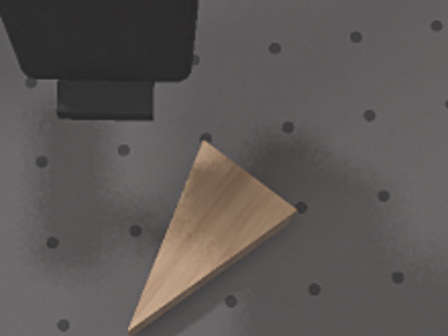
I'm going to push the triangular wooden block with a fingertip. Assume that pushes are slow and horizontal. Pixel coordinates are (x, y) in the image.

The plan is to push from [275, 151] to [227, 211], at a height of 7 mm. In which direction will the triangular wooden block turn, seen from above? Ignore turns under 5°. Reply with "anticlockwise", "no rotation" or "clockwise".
no rotation
